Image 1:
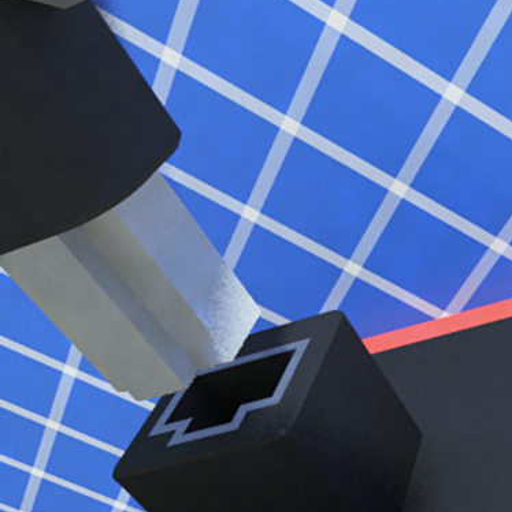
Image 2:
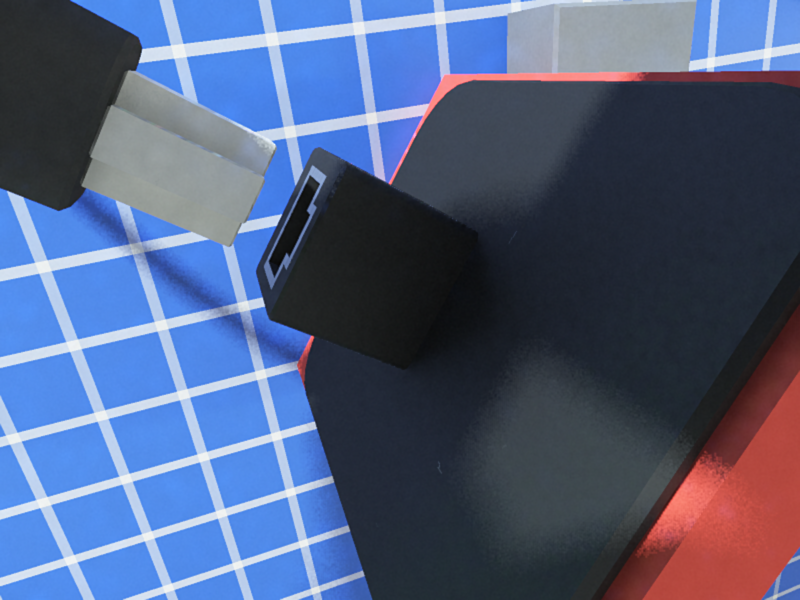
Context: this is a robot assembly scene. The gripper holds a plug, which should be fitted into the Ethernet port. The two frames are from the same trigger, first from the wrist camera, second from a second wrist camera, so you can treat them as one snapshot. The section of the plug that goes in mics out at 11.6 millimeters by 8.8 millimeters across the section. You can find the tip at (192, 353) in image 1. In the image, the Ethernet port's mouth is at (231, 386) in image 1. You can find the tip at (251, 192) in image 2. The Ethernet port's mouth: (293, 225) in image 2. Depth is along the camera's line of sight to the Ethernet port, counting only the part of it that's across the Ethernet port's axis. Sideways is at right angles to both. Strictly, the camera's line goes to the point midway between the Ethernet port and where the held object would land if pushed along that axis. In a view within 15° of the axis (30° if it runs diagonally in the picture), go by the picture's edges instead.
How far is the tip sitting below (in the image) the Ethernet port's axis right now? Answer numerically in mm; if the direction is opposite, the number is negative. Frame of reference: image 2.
-1.4
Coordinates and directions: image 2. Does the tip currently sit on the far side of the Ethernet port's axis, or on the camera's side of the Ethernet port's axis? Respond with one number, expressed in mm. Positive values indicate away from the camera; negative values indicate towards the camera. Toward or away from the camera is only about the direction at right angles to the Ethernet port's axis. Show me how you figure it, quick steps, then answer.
Image 2: tip at (251, 192), Ethernet port at (293, 225)
Image 1: tip at (192, 353), Ethernet port at (231, 386)
Let g be the gap along the axis, d the offset away from image 2's camera, and s the offset downward in image 2
s ≈ -1.4 mm
In image 2 it looks 5.3 mm out along the axis: 0.98 g + 0.21 d = 5.3
In image 1 it looks -0.8 mm across the axis (right is positive): 0.56 d - 0.83 s = -0.8
Solving: g = 6.2 mm, d = -3.5 mm
Answer: -3.5
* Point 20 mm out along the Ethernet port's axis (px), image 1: (82, 203)
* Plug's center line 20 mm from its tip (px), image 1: (18, 142)
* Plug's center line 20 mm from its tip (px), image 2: (51, 99)
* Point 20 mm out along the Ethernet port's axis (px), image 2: (116, 145)
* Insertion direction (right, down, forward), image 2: [0.83, 0.36, 0.42]
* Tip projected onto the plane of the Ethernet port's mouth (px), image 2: (303, 216)
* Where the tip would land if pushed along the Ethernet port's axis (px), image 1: (234, 405)
